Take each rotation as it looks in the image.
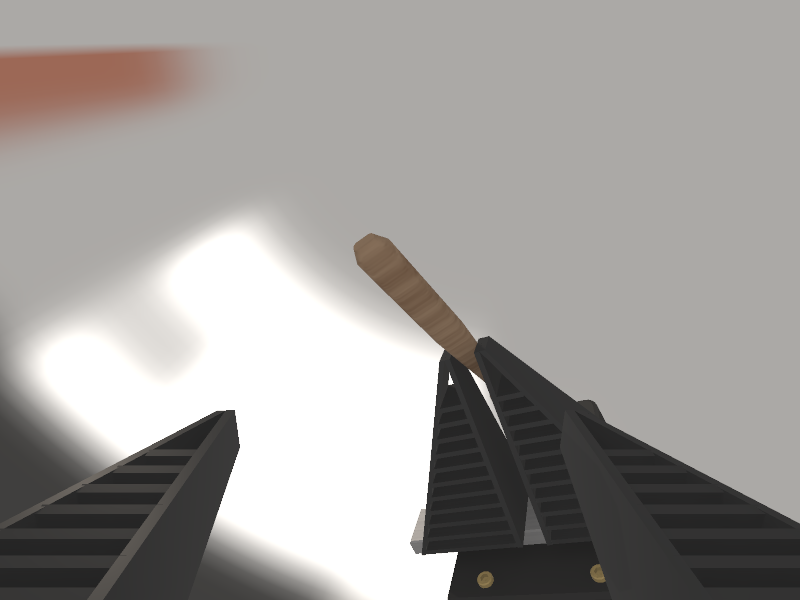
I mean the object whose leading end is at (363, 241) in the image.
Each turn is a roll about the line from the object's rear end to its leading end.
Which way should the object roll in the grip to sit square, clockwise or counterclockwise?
Clockwise

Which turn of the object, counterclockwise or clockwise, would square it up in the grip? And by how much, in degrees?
Clockwise, 21°
